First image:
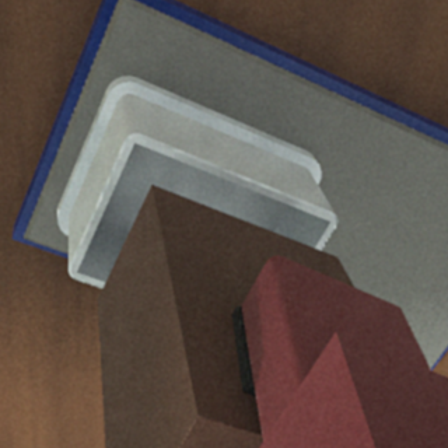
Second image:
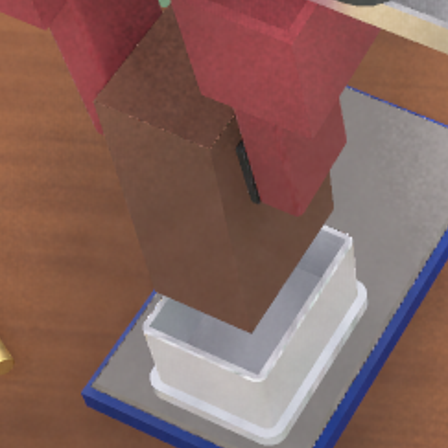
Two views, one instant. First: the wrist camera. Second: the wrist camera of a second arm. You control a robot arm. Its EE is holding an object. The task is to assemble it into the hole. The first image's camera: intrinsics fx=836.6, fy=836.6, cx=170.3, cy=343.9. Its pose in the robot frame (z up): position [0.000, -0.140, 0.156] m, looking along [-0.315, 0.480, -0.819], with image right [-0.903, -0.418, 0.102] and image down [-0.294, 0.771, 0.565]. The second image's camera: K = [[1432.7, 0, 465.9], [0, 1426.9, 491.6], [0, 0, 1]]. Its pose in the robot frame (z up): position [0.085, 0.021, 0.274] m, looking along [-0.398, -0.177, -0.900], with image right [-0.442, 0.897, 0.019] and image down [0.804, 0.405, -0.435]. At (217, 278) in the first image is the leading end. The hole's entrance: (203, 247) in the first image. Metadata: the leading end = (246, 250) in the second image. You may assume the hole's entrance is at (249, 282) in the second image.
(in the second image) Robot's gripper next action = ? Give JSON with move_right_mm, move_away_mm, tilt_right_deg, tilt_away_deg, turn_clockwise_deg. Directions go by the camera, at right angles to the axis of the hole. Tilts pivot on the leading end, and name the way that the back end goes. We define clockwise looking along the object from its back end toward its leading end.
{"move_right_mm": -0.7, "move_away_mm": -0.8, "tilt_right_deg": 0, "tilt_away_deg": 0, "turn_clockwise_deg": 0}
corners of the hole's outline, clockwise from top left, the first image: (134, 142), (330, 221), (261, 335), (76, 272)
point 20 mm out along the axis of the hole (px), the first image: (221, 309)
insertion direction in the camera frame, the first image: [-0.10, -0.56, 0.82]
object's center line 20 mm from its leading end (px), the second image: (232, 186)
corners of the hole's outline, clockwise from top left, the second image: (241, 195), (346, 239), (258, 375), (148, 326)
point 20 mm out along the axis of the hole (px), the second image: (236, 222)
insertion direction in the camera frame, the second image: [-0.02, 0.44, 0.90]
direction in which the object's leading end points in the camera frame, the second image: [-0.01, 0.43, 0.90]
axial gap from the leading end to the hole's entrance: 10 mm
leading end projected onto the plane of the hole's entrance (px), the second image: (251, 278)
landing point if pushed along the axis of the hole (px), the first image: (209, 249)
